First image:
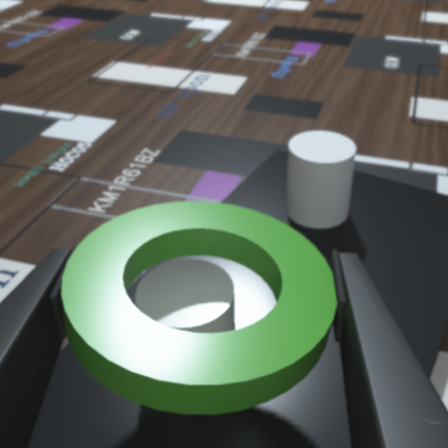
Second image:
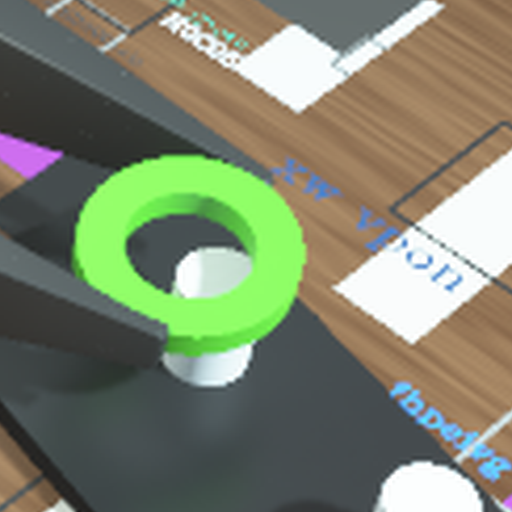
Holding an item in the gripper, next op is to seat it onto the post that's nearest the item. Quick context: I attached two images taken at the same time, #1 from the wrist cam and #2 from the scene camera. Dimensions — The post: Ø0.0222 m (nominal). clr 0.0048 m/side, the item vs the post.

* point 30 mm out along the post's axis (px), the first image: [176, 177]
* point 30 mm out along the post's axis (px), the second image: [245, 190]
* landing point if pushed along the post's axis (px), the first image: [202, 318]
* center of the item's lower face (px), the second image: [185, 265]
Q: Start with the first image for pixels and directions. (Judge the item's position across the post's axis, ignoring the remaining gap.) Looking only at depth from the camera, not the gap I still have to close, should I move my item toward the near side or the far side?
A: Toward the far side.
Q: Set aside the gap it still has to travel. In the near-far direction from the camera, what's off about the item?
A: It's too near the camera.
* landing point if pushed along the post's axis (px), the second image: [182, 278]
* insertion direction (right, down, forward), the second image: [-0.03, 0.56, 0.83]
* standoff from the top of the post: 5 mm
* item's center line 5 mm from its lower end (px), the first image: [203, 285]
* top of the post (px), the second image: [222, 280]
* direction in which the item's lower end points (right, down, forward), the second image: [0.01, 0.47, 0.88]
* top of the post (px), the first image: [185, 290]
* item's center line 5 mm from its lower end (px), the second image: [188, 252]
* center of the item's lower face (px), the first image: [201, 303]
